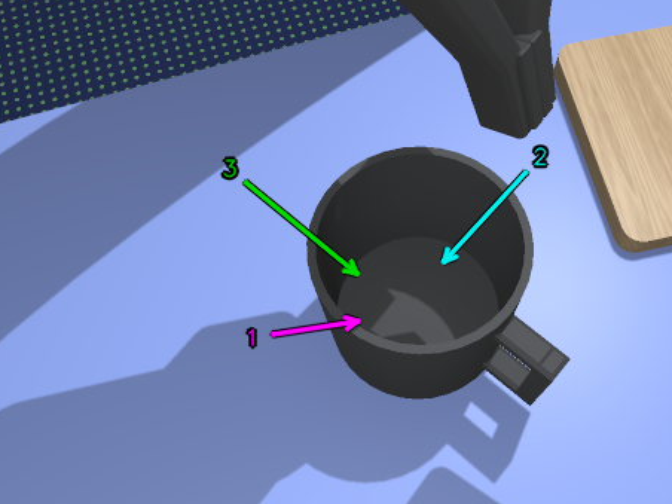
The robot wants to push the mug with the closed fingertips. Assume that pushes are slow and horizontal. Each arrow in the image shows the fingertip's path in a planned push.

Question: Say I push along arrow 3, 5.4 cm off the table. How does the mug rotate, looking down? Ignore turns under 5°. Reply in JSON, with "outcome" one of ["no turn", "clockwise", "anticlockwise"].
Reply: {"outcome": "anticlockwise"}
